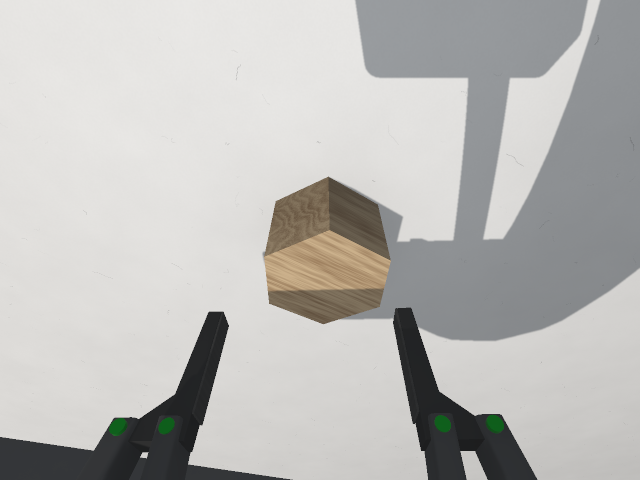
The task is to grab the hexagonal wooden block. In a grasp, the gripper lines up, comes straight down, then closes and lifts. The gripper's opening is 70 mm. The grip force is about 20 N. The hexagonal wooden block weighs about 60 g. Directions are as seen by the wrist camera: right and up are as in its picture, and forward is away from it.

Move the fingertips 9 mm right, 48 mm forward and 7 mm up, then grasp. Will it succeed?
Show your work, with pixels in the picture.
Open fingertips: (266, 285) and (389, 282)
Their height above the table: 15 mm
Way in: clear.
The fingers overlap it by 27 mm from their tips.
They meet a corner or a slope.
That's too steep for friction to hold.
Answer: No

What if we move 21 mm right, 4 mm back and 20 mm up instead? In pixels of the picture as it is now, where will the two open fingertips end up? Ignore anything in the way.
(274, 271) and (447, 267)

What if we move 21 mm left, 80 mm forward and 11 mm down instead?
(230, 305) and (335, 303)

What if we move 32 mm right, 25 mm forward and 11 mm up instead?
(304, 285) and (447, 281)
